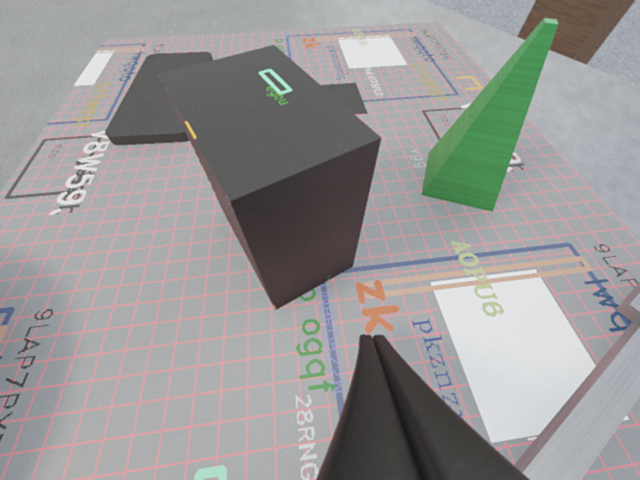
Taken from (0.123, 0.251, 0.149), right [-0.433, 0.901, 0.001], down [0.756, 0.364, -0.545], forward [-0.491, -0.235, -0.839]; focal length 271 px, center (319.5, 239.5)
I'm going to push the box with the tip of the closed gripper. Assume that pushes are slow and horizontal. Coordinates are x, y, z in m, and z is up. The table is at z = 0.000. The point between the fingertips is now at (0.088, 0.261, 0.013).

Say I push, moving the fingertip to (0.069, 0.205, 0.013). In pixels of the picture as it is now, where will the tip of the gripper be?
(286, 269)

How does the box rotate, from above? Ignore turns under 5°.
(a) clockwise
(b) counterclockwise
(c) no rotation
a

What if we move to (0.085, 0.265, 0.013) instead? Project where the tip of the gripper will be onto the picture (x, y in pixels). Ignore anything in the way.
(381, 344)

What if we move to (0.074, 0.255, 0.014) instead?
(368, 314)

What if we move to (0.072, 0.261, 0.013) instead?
(382, 317)

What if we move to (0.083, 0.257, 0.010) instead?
(365, 335)
